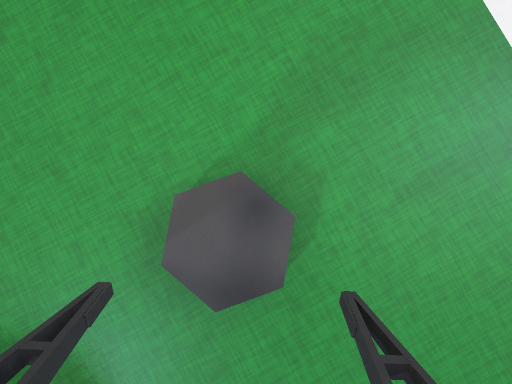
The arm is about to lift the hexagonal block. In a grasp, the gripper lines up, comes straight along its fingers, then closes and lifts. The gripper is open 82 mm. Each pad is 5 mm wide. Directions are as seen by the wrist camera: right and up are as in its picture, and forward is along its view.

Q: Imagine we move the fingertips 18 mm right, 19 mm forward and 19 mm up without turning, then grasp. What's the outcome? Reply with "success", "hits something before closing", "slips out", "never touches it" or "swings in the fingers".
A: hits something before closing
